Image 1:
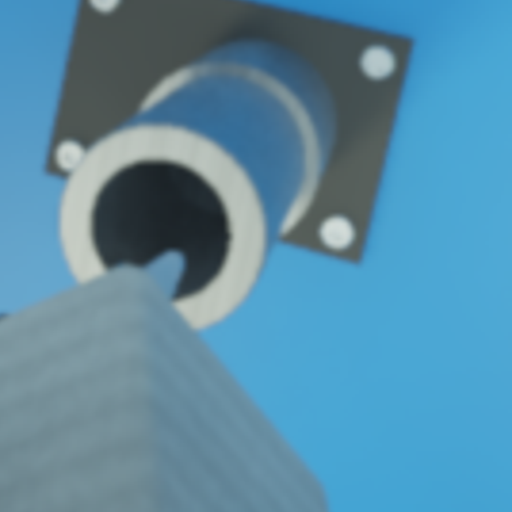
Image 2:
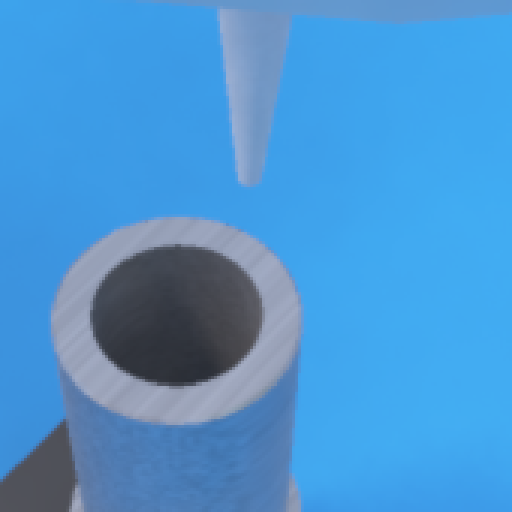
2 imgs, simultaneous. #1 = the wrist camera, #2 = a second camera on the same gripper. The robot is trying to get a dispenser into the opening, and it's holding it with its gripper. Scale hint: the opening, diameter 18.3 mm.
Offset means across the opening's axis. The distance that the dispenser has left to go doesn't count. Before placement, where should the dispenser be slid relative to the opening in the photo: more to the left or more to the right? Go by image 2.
It should be slid more to the left.
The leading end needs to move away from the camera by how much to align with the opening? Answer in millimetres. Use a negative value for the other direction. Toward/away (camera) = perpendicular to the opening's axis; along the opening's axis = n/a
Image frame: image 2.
0
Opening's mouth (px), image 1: [159, 230]
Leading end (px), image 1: [173, 262]
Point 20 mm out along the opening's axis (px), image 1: [118, 277]
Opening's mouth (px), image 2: [177, 313]
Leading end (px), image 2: [249, 177]
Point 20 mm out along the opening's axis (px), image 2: [171, 192]
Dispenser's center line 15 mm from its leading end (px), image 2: [253, 57]
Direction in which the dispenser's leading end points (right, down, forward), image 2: [0.00, 0.57, 0.82]
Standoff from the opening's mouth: 23 mm
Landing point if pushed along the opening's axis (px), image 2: [246, 316]
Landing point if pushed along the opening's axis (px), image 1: [212, 210]
